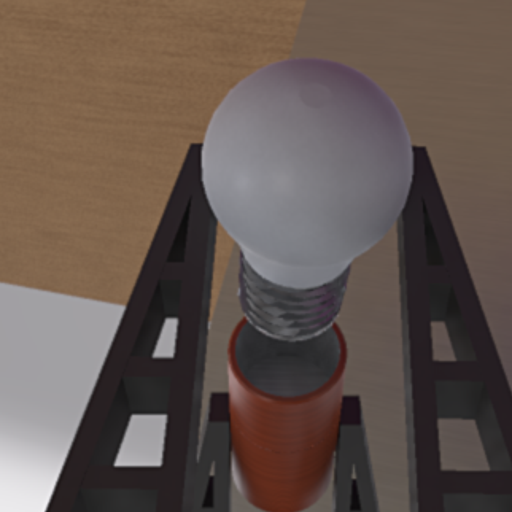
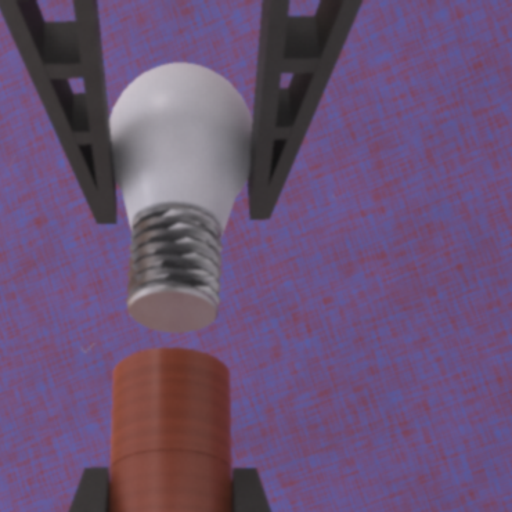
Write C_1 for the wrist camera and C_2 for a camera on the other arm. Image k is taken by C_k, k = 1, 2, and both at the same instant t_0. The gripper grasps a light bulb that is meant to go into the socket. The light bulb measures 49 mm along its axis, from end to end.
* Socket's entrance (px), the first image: x=287, y=349
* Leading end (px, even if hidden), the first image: x=290, y=296
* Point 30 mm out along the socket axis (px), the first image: x=292, y=245
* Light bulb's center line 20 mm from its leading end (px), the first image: x=299, y=226
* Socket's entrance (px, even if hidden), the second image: x=171, y=374
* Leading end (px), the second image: x=172, y=312
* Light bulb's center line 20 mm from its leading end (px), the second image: x=177, y=214
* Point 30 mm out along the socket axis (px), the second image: x=172, y=226
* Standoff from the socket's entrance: 13.2 mm
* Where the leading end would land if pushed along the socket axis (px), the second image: x=172, y=379
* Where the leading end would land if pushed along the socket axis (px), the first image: x=288, y=339
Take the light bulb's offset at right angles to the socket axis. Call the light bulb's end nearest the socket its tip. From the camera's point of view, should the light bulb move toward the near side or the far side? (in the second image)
Toward the near side.
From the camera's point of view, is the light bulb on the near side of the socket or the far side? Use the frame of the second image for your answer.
The far side.
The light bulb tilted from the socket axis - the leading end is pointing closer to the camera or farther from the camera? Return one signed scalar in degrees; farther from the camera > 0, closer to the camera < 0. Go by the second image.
+3
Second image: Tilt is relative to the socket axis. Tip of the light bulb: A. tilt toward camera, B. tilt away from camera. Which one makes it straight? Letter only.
A
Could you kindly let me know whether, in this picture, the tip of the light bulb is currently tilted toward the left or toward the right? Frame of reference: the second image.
The tip is tilted toward the left.
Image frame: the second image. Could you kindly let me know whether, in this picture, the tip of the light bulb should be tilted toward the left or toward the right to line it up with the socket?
The tip should be tilted toward the right.
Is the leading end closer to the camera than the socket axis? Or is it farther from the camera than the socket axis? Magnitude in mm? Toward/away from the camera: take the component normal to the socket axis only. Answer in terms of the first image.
2.0 mm farther
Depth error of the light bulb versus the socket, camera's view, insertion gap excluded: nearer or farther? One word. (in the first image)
farther
